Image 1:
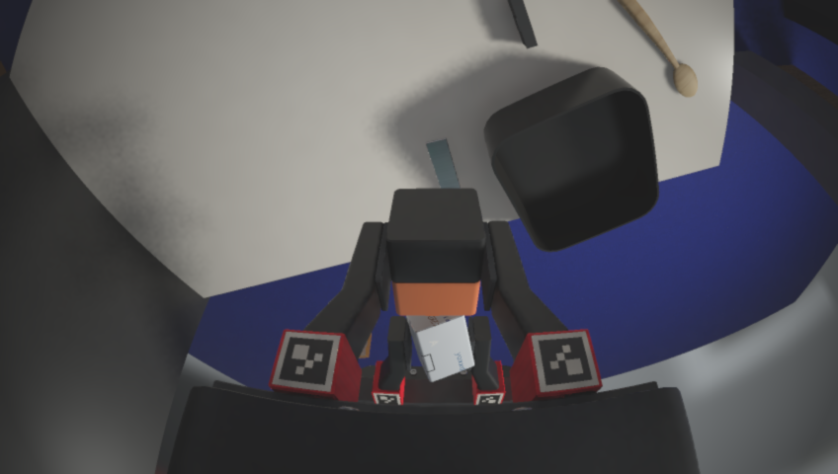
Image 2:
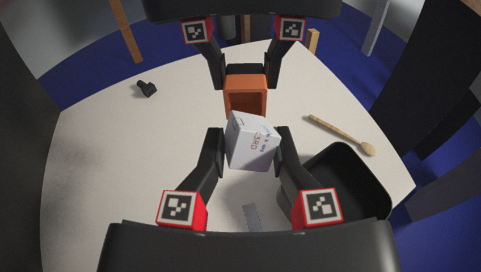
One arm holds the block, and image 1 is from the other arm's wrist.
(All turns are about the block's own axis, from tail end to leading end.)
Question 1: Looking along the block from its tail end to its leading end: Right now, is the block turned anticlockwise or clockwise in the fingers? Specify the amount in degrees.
clockwise, 17 deg
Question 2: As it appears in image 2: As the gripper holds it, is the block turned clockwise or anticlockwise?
clockwise
